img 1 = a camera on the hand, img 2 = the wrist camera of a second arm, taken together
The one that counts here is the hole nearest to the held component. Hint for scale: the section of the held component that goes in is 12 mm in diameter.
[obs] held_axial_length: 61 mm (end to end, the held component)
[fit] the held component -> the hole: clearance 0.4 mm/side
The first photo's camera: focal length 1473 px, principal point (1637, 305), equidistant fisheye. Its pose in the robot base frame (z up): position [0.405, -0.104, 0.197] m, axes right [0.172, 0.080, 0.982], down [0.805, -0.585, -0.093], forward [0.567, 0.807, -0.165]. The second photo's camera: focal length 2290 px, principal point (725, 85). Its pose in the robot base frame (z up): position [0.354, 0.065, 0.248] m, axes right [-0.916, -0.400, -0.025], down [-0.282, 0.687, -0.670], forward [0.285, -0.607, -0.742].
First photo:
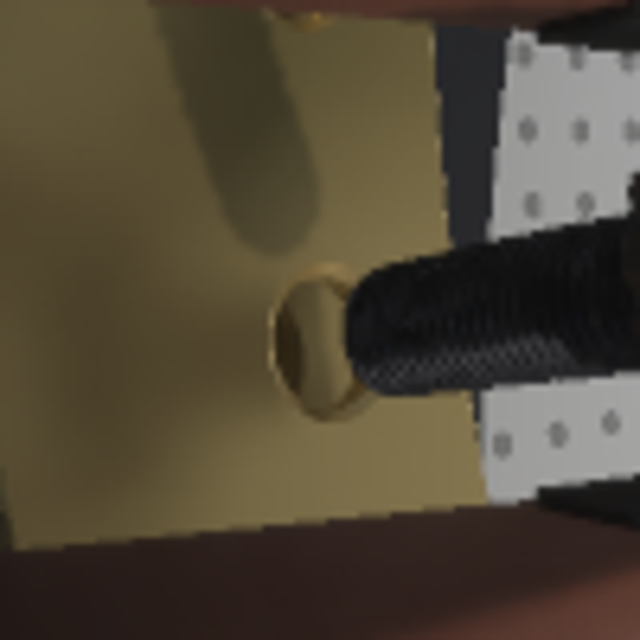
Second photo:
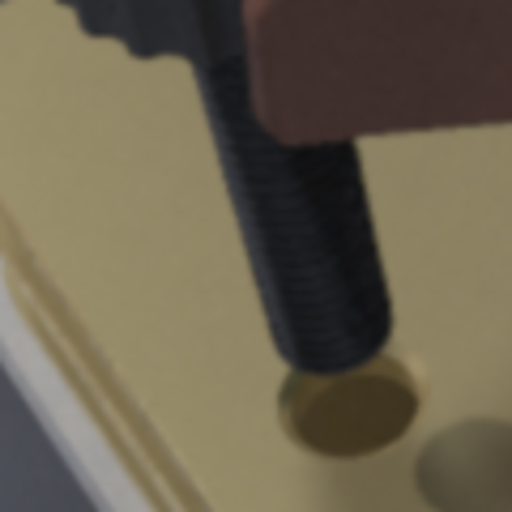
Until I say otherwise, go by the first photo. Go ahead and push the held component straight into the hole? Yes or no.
Yes. It's lined up and straight, so slide it straight in.
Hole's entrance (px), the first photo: (331, 342)
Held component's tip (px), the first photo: (390, 332)
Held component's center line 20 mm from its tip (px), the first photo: (509, 312)
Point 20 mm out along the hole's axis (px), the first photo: (435, 324)
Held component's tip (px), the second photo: (333, 328)
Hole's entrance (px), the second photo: (353, 396)
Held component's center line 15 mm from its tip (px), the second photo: (308, 229)
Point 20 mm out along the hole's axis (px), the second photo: (321, 272)
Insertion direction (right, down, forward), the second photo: [0.02, 0.67, 0.74]
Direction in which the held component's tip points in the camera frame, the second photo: [0.02, 0.67, 0.74]
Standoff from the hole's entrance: 11 mm
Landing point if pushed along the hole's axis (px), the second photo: (351, 398)
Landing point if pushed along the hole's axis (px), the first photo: (333, 342)
